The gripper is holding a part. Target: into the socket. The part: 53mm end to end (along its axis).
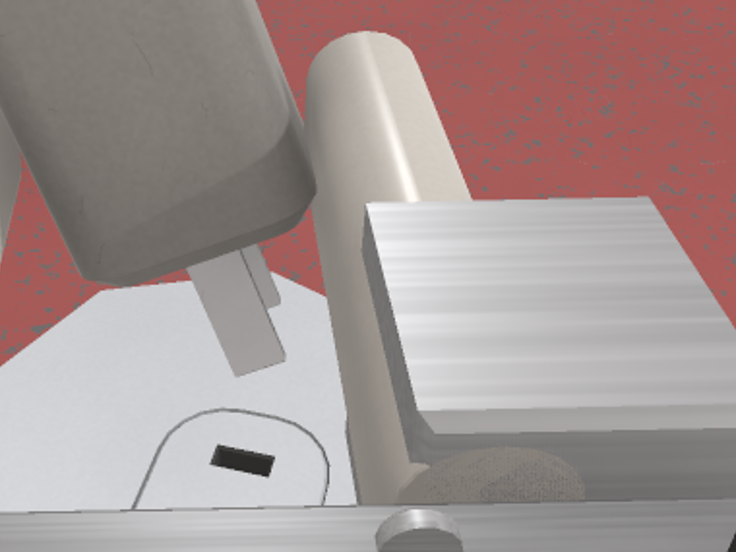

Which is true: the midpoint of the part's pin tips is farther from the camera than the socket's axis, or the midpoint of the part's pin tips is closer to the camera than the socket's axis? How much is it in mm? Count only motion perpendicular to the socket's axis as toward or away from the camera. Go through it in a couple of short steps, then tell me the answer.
Tip at (259, 337), socket at (229, 498)
Gap along the axis ≈ 25.2 mm
Pushed straight in, it lands at (268, 478)
Its miss has a component of 17.7 px farther from the camera
Scale that way ≈ 6.29 px/mm
Offset = 17.7 / 6.29 = 2.8 mm
=> Farther, 2.8 mm

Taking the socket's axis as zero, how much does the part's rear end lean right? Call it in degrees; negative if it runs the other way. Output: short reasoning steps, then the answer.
Tip at (259, 337)
30 mm back along its center line: (166, 122)
If it were straight, that would be at (247, 127)
The difference has a component of 81.4 px left
At about 9.0 px/mm, that's 81.4 / 9.0 = 9.0 mm
Its rear end leans asin(9.0 / 30) = 17° that way, so its tip points right
=> -17

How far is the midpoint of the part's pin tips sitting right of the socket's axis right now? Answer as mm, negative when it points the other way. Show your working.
Tip at (259, 337), socket at (229, 498)
Gap along the axis ≈ 25.2 mm
Pushed straight in, it lands at (268, 478)
Its miss has a component of 40.0 px right
Scale that way ≈ 7.48 px/mm
Offset = 40.0 / 7.48 = 5.3 mm
=> +5.3

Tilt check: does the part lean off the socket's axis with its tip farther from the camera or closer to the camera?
Closer

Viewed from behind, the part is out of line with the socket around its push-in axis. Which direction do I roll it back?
Clockwise

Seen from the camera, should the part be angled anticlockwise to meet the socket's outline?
No

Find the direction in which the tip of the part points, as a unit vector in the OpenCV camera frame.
[0.37, 0.89, 0.27]

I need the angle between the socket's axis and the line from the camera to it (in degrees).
39 degrees

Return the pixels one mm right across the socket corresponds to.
7.5
